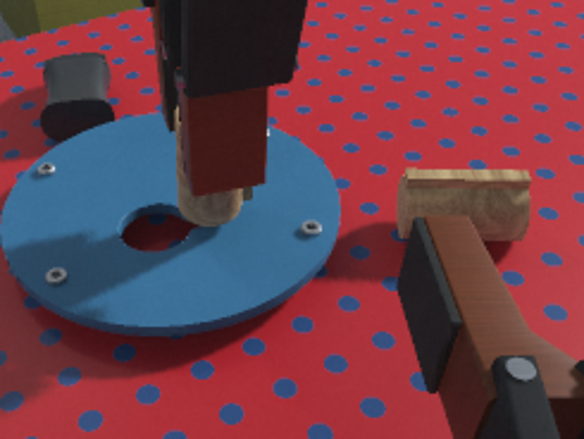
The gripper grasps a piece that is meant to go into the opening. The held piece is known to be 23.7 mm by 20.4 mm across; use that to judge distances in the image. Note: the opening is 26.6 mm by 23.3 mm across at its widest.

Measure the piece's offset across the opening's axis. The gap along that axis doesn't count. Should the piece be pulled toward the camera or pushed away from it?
pulled

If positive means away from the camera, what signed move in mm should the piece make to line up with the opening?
-2.6 mm

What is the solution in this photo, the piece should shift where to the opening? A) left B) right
A

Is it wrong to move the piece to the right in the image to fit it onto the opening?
Yes

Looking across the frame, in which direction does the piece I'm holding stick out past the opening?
To the right.

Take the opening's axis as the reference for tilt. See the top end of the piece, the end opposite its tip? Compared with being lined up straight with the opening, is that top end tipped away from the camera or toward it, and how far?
Toward the camera, 9 degrees.
